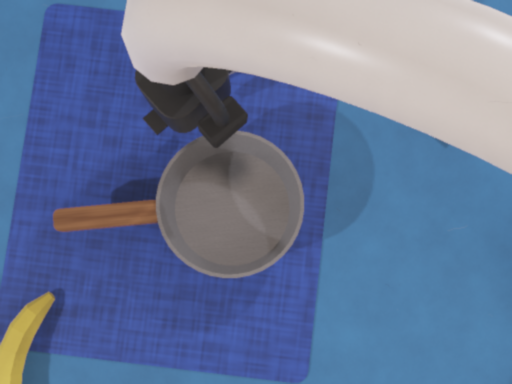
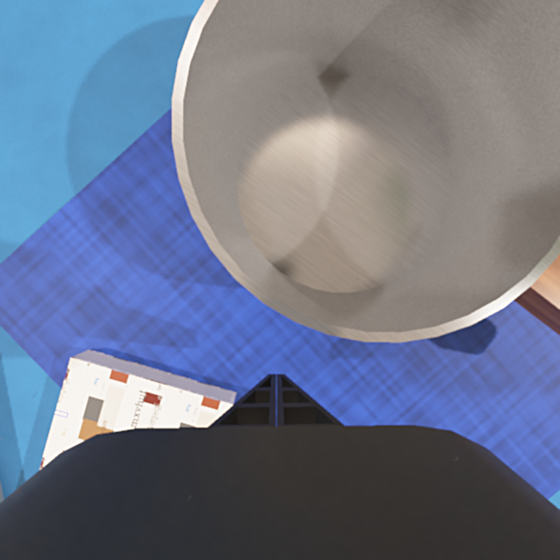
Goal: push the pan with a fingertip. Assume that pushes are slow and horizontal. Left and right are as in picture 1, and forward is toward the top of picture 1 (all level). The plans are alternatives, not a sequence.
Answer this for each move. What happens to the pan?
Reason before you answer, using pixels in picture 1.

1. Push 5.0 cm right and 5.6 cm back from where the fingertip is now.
Center of mass: [225, 207]
Path: [195, 109] to [244, 164]
Looking along the push, its line passes 4.3 cm left of the center of mass.
Pushing on the left turns it clockwise.
Answer: It slides, and turns clockwise by about 20° (seen from above).

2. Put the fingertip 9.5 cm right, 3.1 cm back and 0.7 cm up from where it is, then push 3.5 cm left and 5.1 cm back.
Center of mass: [225, 207]
Path: [289, 137] to [254, 188]
Looking along the push, its line passes 1.5 cm left of the center of mass.
Pushing on the left turns it clockwise.
Answer: It slides, and turns clockwise by about 10° (seen from above).

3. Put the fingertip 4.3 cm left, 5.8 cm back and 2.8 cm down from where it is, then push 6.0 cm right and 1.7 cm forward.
Center of mass: [225, 207]
Path: [156, 170] to [213, 154]
Looking along the push, its line passes 5.8 cm left of the center of mass.
Pushing on the left turns it clockwise.
Answer: It slides, and turns clockwise by about 30° (seen from above).
